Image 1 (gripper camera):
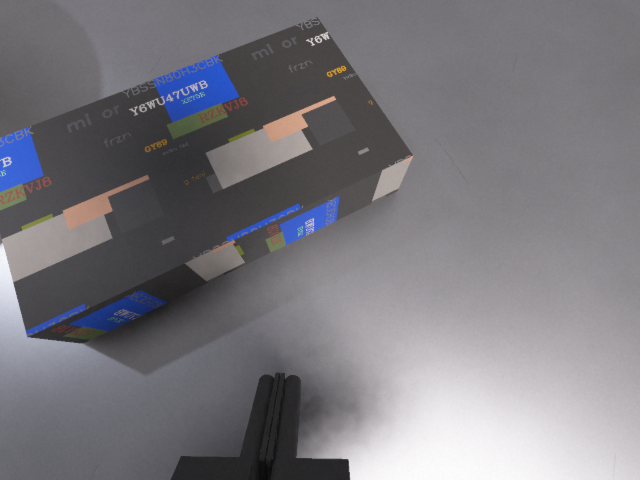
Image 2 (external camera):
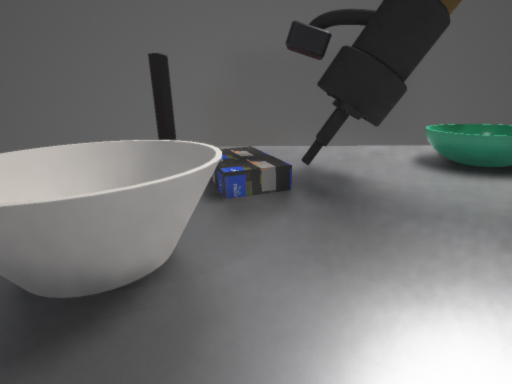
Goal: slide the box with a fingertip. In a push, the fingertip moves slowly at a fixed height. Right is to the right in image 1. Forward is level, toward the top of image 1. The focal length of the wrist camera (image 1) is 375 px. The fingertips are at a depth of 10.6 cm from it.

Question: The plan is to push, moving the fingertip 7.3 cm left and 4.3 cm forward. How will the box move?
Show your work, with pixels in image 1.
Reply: The push goes from [280, 387] to [57, 241].
In image 1, it goes mostly left.
The center of mass is at [206, 170].
The push's line passes below the center of mass.
Pushing left, below the center of mass, turns it clockwise.
Answer: It slides, and turns clockwise by about 25° (seen from above).
